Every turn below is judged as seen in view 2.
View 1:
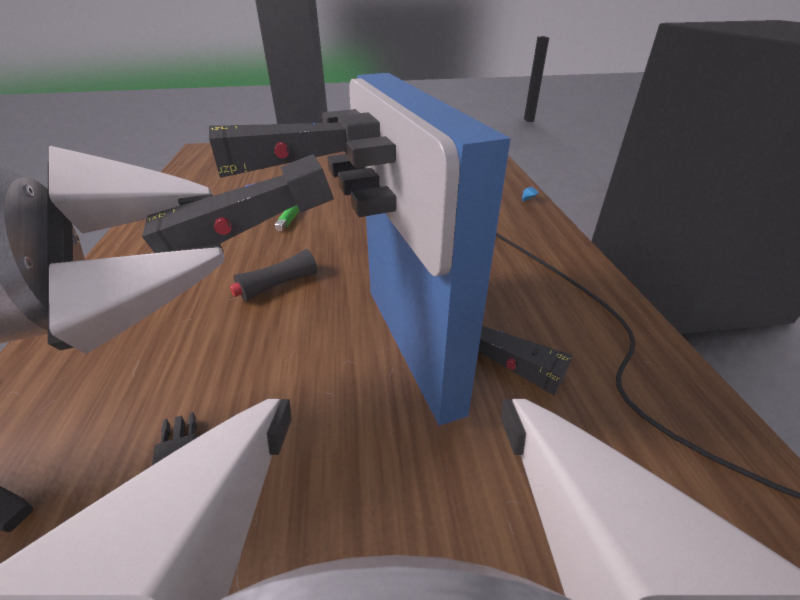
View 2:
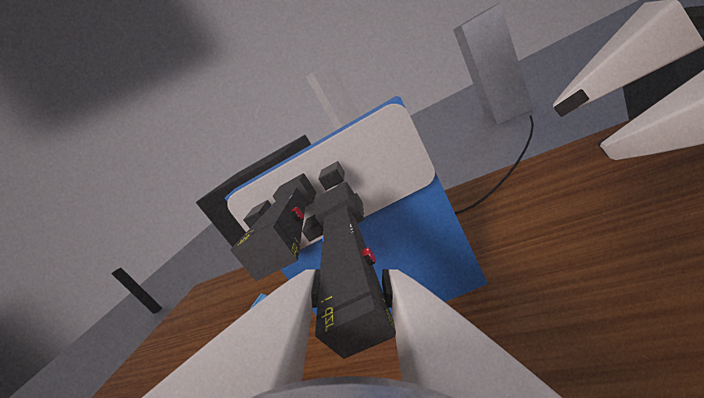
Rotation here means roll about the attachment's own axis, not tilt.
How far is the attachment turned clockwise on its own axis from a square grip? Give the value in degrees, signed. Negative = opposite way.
-29.4
